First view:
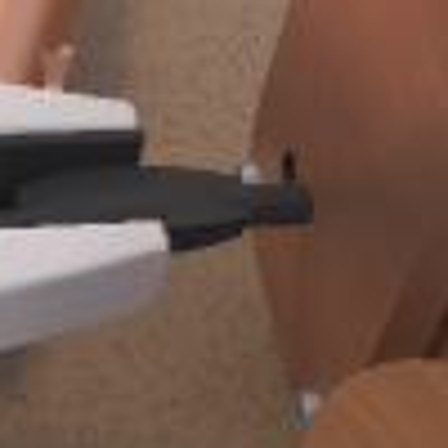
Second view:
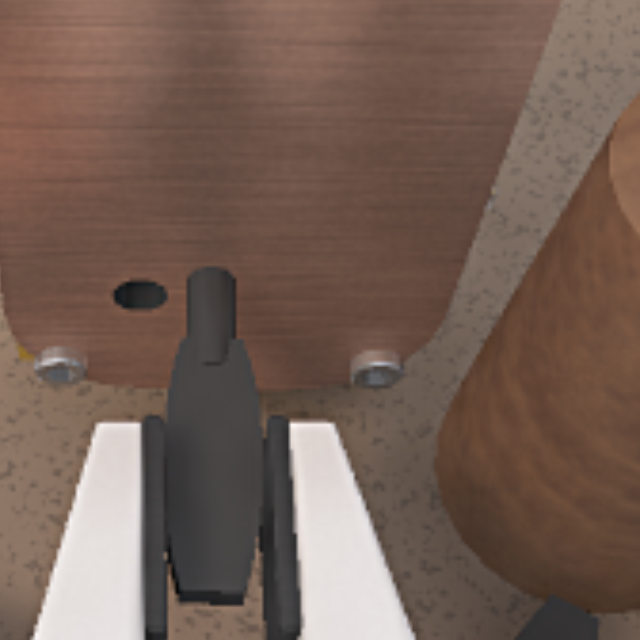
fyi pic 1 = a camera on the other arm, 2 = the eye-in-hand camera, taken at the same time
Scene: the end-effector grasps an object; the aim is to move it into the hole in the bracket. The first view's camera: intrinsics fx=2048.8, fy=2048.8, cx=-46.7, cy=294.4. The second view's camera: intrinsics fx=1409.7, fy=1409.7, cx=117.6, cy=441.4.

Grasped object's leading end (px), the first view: (306, 203)
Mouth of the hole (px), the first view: (289, 172)
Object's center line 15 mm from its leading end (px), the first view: (173, 209)
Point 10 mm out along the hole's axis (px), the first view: (203, 176)
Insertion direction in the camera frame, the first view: [0.99, -0.05, 0.15]
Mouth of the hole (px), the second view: (140, 295)
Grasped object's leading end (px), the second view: (211, 280)
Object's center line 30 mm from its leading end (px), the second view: (211, 572)
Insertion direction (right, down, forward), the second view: [0.01, -0.88, 0.48]
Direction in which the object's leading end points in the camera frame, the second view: [0.03, -0.89, 0.45]
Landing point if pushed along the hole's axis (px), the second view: (211, 278)
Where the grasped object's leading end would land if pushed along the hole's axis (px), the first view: (308, 203)

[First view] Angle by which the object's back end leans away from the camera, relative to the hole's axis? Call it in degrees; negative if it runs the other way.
1.8

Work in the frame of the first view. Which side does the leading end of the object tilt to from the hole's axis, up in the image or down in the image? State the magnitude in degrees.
Up, 0.1°

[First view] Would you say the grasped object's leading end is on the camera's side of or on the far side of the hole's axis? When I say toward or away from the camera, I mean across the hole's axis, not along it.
Camera's side

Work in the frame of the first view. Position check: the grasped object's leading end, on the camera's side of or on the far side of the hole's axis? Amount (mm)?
Camera's side, 6.5 mm

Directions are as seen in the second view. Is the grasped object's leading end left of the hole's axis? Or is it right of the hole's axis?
Right

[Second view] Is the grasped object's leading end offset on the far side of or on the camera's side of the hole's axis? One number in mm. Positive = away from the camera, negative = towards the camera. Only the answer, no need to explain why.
-2.8

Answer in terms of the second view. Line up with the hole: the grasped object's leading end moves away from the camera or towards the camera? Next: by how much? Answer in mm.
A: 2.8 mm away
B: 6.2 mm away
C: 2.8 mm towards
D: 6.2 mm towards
A
